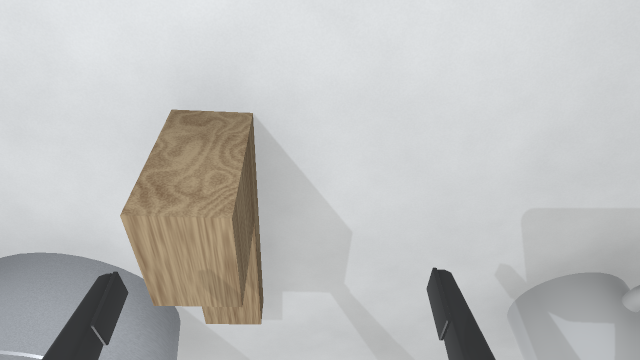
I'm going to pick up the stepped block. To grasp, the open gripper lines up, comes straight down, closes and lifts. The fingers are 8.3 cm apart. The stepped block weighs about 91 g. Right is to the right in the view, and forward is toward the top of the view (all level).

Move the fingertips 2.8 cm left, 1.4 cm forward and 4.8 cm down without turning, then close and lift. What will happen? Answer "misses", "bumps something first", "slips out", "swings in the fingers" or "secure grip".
misses

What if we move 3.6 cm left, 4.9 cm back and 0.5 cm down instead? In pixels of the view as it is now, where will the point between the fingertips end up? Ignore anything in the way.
(187, 349)

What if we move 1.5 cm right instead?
(333, 279)
